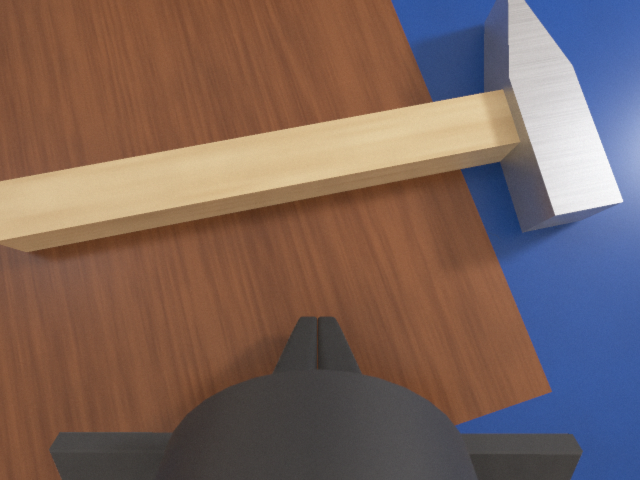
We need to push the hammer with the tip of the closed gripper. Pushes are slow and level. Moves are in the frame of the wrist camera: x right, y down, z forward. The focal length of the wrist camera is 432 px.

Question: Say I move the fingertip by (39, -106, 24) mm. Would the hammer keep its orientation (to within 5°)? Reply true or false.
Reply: false

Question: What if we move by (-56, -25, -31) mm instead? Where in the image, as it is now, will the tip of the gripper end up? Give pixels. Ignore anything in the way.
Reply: (138, 259)

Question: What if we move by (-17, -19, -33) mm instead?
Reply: (261, 280)

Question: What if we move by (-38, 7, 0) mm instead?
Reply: (218, 339)
